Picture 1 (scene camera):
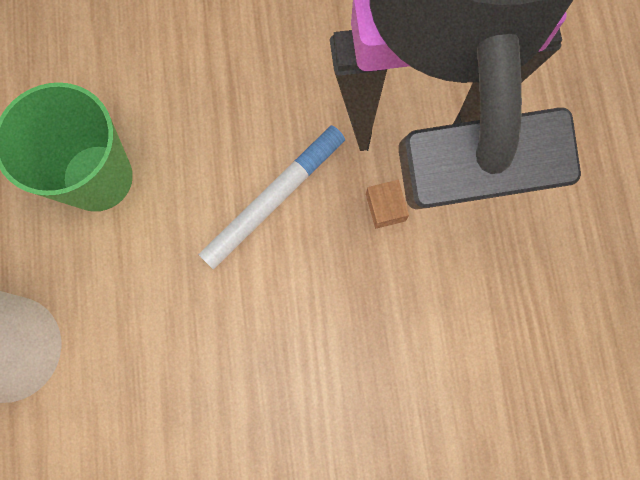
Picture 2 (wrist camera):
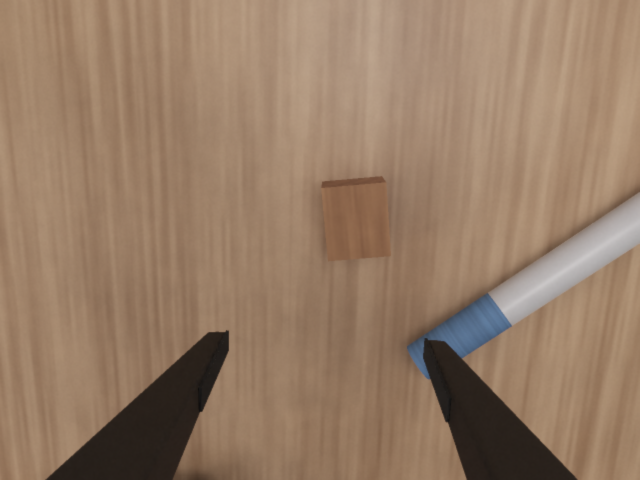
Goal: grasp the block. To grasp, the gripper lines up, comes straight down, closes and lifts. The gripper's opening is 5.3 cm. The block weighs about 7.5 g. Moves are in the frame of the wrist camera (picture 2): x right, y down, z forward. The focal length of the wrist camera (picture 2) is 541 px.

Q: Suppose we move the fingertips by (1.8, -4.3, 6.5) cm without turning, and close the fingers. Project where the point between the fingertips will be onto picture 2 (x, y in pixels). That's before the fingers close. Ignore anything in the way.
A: (369, 203)

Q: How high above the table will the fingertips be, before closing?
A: 0.6 cm

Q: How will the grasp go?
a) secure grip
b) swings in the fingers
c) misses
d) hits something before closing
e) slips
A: a
